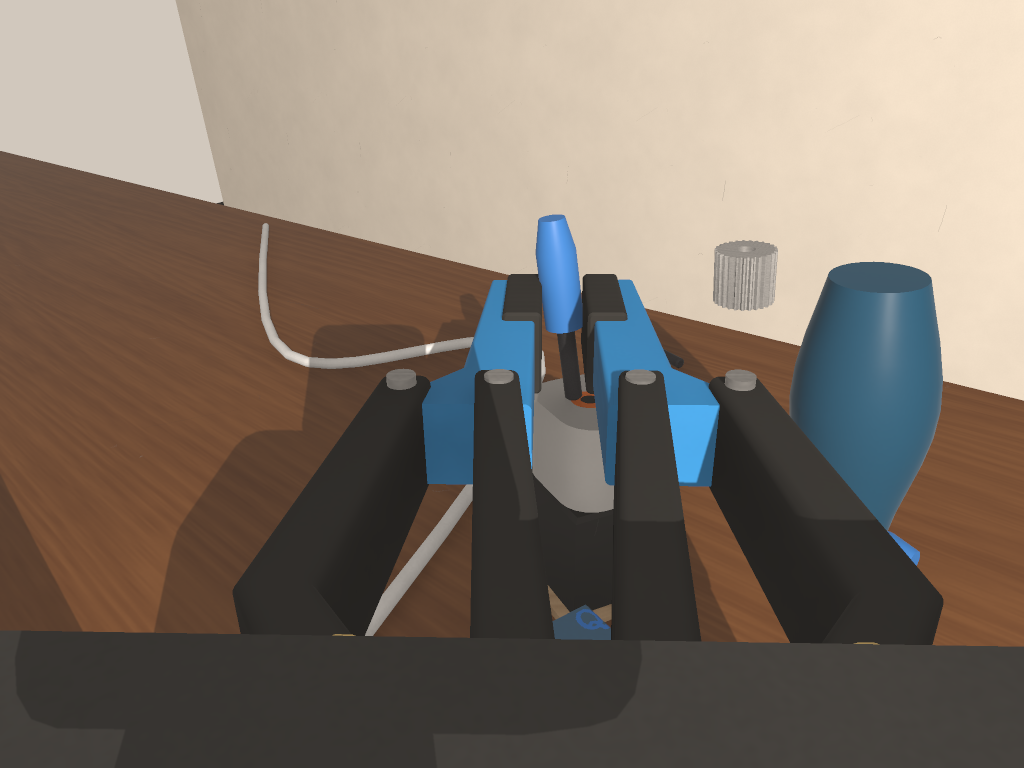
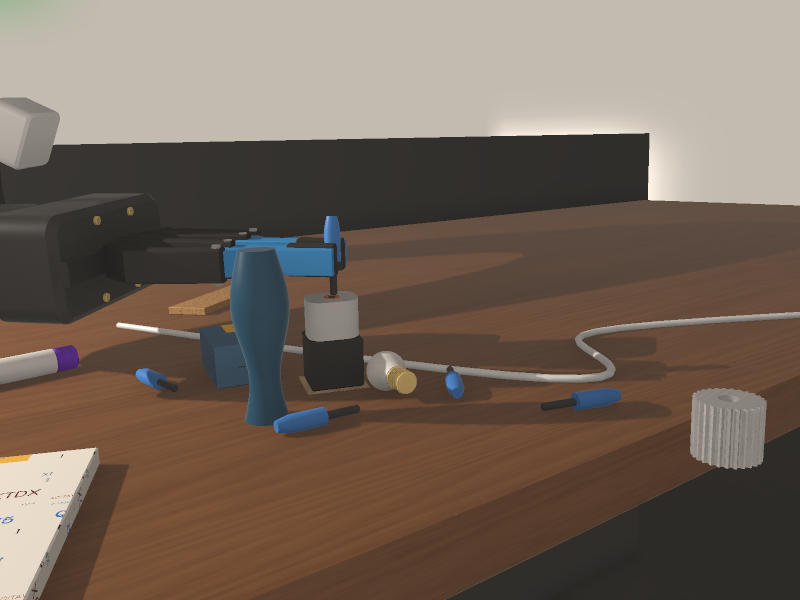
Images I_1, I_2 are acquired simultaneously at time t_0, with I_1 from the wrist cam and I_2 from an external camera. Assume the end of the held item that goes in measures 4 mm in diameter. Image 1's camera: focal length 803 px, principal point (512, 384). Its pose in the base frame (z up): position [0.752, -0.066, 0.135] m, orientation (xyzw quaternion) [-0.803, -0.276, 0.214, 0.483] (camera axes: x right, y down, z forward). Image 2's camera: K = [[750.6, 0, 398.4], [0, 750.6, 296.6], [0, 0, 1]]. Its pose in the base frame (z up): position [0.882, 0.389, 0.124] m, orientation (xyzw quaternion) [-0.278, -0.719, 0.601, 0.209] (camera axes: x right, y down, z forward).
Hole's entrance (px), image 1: (589, 399)
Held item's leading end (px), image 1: (573, 397)
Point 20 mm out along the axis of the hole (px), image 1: (592, 317)
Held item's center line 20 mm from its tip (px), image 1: (563, 317)
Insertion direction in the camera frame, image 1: [0.01, 0.91, 0.42]
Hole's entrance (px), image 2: (331, 296)
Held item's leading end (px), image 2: (333, 294)
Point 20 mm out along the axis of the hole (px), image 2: (330, 260)
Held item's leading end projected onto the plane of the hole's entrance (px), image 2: (333, 295)
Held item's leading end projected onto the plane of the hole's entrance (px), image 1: (573, 399)
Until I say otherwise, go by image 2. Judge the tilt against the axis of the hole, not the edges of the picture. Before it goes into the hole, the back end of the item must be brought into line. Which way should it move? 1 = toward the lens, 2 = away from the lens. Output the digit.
1
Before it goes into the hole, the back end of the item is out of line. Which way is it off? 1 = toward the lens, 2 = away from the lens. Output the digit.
2
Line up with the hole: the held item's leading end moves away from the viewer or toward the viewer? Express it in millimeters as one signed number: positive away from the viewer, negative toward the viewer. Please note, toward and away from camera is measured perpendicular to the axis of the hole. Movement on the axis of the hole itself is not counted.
-3.4
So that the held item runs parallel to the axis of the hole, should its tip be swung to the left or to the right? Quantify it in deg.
1° right
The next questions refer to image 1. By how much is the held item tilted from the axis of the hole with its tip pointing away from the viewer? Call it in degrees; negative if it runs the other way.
2
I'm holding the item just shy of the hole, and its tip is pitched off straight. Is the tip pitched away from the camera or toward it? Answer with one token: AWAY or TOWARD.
AWAY
